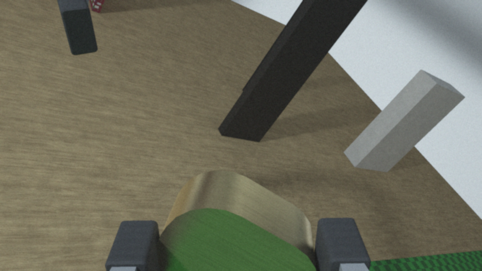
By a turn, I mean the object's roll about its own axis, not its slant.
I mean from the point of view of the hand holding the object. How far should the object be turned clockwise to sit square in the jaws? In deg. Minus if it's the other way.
-32
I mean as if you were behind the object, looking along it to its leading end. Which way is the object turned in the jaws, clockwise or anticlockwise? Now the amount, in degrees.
32° clockwise
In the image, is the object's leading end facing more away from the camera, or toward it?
away
